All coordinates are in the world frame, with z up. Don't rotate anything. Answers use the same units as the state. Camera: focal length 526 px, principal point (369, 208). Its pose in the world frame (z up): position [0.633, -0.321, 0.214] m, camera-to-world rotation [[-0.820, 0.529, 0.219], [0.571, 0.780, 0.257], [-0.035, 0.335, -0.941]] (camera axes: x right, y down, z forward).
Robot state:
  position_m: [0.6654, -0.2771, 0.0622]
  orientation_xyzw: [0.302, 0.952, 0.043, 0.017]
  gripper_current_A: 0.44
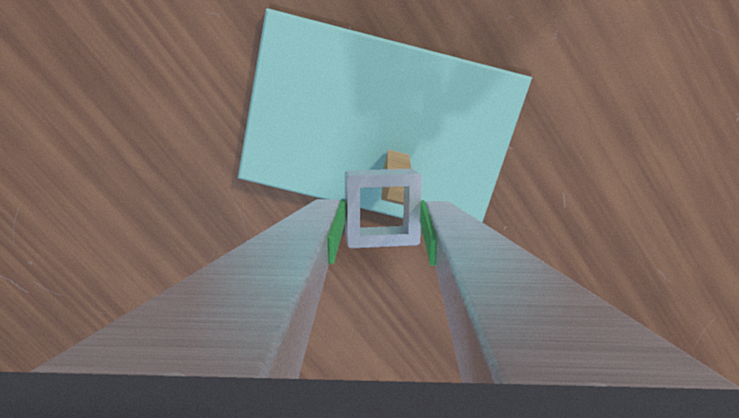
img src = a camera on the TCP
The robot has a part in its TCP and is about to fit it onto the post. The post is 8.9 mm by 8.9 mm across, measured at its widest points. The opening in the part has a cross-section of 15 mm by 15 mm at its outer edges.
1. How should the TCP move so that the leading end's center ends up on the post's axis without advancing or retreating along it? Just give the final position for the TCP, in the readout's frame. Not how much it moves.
[0.6605, -0.2744, 0.0622]
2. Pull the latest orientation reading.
[0.302, 0.952, 0.043, 0.017]
